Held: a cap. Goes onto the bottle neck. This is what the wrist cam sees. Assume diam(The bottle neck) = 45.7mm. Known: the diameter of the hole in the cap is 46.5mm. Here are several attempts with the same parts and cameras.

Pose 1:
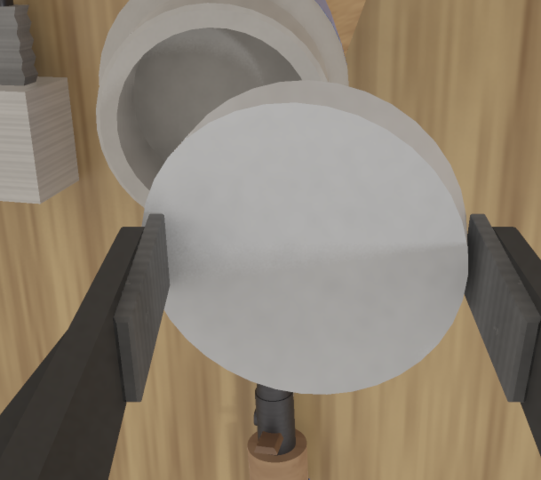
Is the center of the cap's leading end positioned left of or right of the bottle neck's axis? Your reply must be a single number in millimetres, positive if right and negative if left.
+17.7
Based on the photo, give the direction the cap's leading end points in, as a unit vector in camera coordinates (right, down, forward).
[0.19, -0.46, 0.87]

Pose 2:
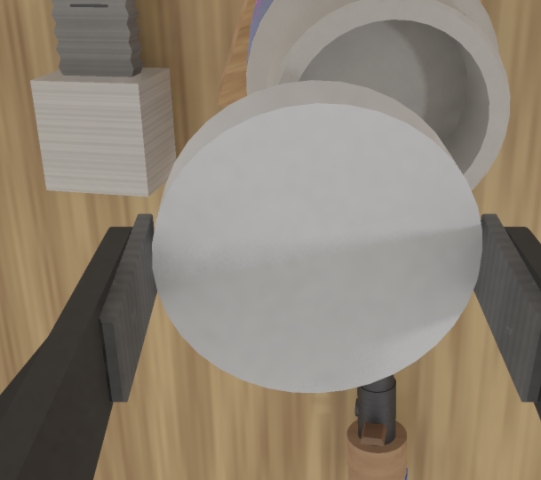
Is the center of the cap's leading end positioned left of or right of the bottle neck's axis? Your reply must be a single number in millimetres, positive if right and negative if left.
-17.3
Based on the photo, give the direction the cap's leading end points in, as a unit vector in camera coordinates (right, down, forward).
[-0.03, -0.47, 0.88]

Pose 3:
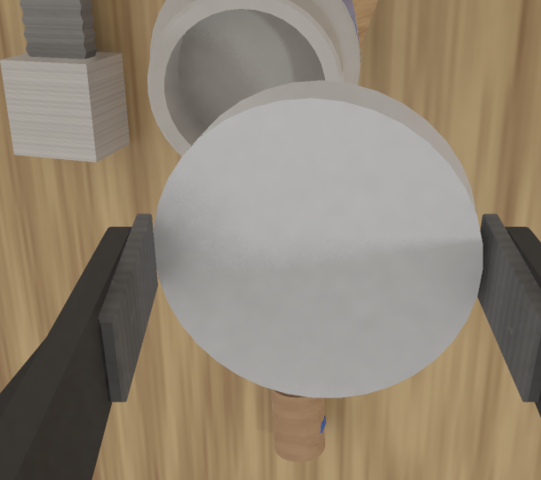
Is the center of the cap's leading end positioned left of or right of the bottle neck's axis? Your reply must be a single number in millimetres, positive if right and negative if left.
+19.1
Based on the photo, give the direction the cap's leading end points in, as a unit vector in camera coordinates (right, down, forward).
[0.16, -0.41, 0.90]

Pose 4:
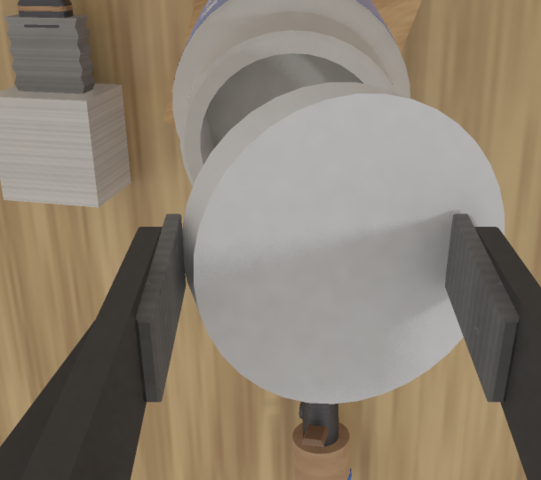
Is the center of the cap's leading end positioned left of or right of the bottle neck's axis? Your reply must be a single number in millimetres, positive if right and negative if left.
+5.5
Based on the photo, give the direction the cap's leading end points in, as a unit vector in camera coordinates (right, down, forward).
[-0.26, -0.33, 0.91]

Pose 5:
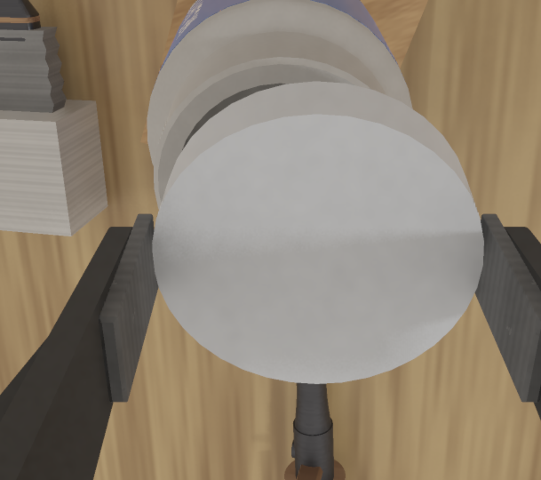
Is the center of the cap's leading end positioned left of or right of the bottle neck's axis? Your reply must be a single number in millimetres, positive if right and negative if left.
+5.1
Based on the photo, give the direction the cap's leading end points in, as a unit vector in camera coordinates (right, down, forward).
[0.04, -0.56, 0.83]

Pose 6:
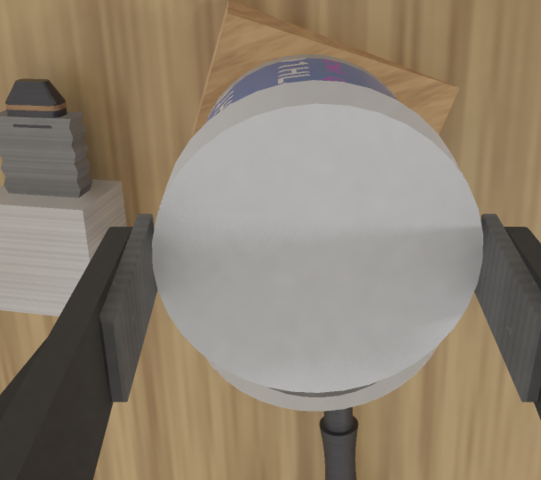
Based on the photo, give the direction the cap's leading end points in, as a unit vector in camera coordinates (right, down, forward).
[0.00, -0.47, 0.88]
